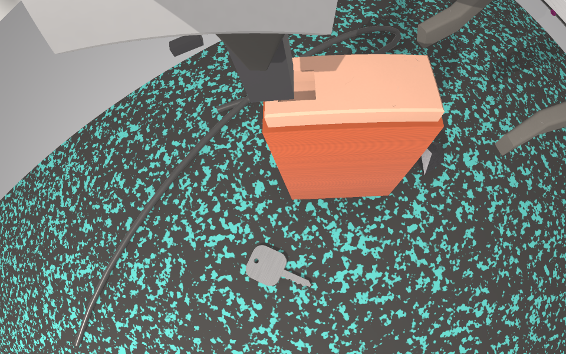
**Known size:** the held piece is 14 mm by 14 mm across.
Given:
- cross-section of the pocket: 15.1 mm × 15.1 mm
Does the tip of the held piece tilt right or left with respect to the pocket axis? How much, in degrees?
0°

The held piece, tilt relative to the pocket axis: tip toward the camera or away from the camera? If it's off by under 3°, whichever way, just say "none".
none

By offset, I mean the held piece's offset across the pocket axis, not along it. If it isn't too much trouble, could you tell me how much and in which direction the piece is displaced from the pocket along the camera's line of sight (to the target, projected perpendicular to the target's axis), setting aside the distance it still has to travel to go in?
11.9 mm toward the camera

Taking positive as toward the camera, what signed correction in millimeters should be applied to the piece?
-11.9 mm

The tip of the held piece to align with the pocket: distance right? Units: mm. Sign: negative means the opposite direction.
8.4

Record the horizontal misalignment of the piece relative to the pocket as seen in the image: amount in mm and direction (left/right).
8.4 mm left

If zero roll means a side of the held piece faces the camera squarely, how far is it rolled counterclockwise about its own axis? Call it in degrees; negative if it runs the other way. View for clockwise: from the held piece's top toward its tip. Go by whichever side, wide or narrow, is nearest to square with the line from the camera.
-13

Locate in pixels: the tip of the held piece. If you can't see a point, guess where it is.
(272, 84)

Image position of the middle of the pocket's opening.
(296, 85)

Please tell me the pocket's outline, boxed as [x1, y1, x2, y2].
[278, 69, 316, 101]

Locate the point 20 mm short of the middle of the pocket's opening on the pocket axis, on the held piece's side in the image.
(291, 53)

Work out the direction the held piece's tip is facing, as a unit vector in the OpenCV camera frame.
[0.13, 0.30, 0.94]

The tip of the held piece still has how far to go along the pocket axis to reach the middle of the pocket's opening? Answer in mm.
19.9 mm

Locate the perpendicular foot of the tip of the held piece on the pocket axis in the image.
(291, 53)

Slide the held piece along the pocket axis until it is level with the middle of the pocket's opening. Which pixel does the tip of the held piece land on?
(281, 113)

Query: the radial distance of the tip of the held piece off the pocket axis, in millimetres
14.6 mm
